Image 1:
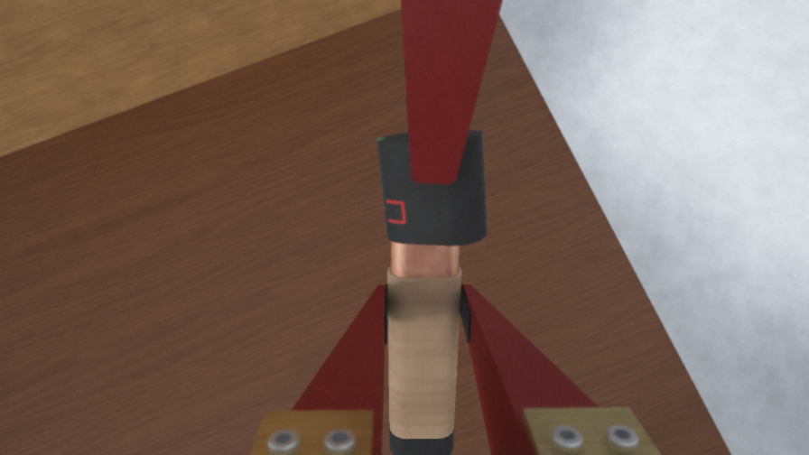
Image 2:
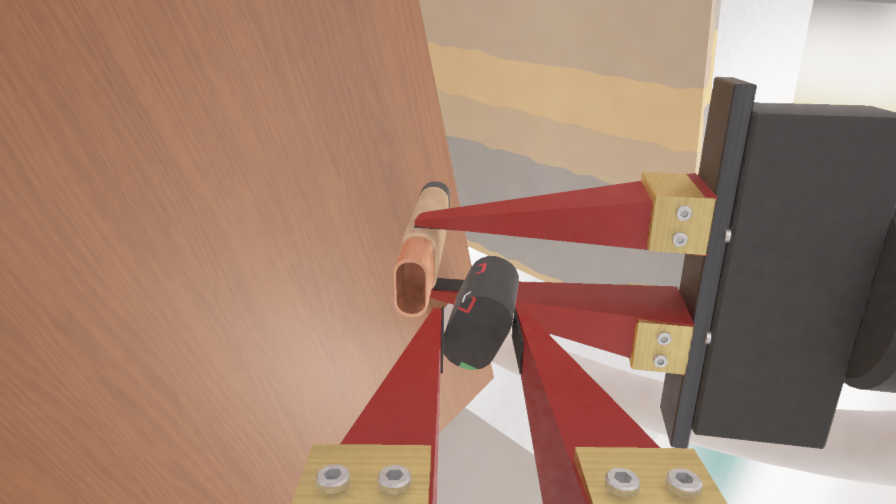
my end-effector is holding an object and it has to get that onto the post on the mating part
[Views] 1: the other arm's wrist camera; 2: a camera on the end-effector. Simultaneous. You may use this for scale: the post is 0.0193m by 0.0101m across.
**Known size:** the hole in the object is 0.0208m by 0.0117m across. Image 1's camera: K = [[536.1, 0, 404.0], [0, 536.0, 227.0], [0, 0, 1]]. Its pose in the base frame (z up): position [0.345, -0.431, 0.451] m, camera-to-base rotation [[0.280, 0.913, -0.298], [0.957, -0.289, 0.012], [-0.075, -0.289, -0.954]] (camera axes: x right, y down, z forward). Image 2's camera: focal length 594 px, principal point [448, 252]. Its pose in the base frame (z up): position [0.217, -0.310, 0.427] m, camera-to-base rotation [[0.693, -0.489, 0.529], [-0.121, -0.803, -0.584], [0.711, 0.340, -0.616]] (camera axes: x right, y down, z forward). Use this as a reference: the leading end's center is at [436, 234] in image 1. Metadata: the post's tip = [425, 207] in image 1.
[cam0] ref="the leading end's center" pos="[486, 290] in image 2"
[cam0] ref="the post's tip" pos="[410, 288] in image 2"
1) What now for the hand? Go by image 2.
Swing the object's rear end 6° right and 6° towards the camera, pivoting on its leading end. Roll it 23° counterclockwise, as seen from its rear end. Shift the object 22.4 mm left and 4.3 mm away from the camera. Then guide it straight on.

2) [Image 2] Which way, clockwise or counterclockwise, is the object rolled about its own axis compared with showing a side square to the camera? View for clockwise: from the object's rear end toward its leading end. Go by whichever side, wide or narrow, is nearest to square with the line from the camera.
clockwise

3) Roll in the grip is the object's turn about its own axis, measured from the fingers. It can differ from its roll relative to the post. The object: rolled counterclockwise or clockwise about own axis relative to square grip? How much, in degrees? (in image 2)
22° clockwise

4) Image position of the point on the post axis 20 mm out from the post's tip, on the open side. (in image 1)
[427, 135]

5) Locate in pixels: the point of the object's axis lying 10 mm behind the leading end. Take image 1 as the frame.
[433, 193]

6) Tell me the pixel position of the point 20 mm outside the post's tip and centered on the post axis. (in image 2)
[401, 319]

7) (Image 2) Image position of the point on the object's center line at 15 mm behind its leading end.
[480, 317]

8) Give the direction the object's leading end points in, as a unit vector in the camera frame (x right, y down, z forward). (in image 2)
[0.18, -0.44, 0.88]

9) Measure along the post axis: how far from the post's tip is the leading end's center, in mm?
2.0 mm

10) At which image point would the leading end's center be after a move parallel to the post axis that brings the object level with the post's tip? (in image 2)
[486, 287]

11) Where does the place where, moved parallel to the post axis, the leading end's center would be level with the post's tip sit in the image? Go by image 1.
[436, 242]
